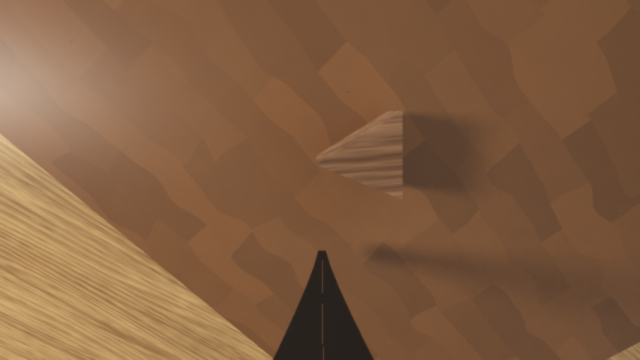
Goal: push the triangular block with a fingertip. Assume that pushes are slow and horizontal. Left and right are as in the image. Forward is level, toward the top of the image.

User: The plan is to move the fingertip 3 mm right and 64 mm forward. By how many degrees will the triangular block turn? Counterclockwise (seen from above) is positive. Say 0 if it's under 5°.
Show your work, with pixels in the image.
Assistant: The push goes from (322, 257) to (327, 154).
In the image, it goes mostly up.
The center of mass is at (368, 155).
The push's line passes left of the center of mass.
Pushing up, left of the center of mass, turns it clockwise.
Answer: -25

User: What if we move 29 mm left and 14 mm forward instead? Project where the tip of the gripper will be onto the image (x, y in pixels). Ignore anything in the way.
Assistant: (273, 236)

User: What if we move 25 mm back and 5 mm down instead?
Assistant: (321, 286)

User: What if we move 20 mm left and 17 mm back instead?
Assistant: (290, 280)

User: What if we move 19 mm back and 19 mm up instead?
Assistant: (322, 306)
